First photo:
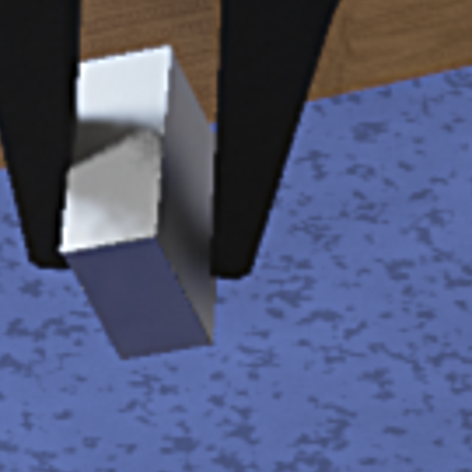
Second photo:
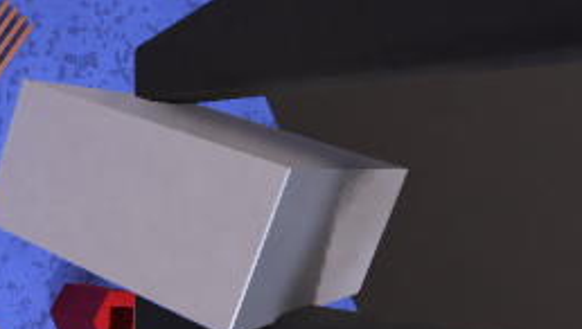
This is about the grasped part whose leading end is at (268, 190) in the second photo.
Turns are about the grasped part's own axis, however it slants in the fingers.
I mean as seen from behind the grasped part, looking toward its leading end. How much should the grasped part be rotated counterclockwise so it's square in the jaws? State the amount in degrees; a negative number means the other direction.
20
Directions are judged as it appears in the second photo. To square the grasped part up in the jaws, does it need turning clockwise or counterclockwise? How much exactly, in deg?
counterclockwise, 20 deg
